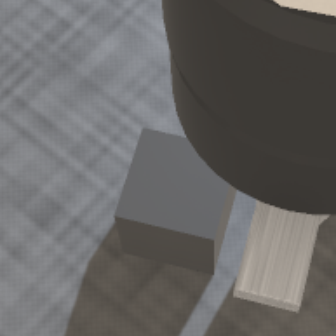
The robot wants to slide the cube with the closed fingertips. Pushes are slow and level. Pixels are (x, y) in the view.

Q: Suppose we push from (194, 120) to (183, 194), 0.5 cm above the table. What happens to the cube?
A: It slides along with almost no turn.
